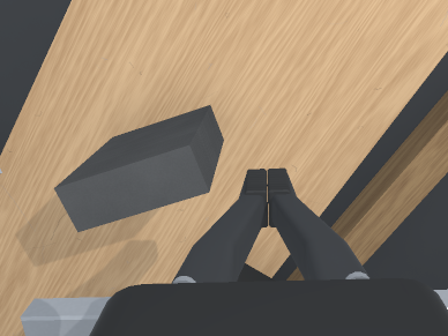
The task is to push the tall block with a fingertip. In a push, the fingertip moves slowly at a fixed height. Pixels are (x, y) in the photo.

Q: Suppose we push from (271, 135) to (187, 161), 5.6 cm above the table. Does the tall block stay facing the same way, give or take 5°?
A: Yes.
